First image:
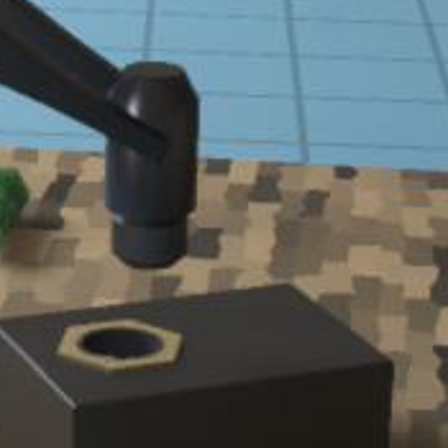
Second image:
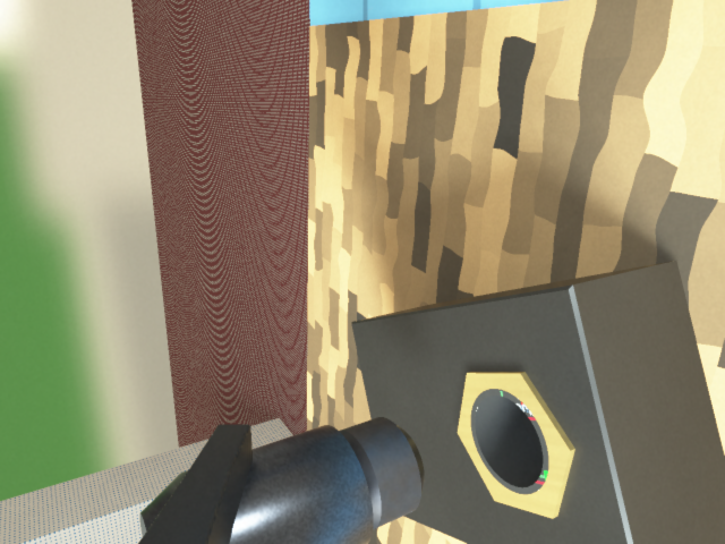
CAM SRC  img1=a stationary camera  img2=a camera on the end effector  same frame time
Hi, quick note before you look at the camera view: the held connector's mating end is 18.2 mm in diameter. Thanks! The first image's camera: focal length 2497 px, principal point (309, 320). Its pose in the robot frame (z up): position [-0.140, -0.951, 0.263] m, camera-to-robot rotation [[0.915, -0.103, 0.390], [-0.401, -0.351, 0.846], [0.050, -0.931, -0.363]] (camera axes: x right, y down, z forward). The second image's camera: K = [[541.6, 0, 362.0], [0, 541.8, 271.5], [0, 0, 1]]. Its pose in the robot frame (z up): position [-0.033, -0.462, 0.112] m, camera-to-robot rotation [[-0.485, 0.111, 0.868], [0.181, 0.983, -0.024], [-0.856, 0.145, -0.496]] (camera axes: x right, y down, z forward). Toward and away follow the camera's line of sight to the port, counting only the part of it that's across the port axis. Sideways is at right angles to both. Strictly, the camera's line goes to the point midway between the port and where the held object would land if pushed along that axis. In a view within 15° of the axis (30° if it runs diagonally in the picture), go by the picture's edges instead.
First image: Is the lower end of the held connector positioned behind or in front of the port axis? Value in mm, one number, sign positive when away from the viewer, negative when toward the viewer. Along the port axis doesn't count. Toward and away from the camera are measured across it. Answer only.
0.5

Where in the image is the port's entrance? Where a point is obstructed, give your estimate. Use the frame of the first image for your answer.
(120, 343)

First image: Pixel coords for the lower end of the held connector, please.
(149, 261)

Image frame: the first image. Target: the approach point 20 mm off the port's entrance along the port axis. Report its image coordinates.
(122, 265)

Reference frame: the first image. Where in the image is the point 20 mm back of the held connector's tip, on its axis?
(151, 181)

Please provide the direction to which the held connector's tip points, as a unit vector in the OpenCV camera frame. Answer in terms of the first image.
[-0.05, 0.93, 0.35]

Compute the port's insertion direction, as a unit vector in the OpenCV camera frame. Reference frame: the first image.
[-0.05, 0.93, 0.36]

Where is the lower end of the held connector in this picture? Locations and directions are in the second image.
(404, 459)

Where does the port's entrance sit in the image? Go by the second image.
(506, 440)

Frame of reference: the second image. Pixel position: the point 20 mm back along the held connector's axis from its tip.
(311, 496)

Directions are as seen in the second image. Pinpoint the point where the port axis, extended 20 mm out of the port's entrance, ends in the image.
(428, 473)

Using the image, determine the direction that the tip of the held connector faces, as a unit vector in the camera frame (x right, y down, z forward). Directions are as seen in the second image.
[0.86, -0.16, 0.49]

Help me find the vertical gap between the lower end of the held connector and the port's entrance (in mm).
21.0

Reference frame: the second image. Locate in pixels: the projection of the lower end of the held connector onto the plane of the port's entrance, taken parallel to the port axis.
(484, 428)

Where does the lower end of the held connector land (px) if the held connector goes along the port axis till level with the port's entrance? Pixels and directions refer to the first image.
(146, 343)

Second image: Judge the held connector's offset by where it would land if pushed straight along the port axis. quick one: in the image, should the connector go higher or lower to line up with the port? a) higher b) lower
b

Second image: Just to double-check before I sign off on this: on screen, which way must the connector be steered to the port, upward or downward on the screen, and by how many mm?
Downward, 3.9 mm
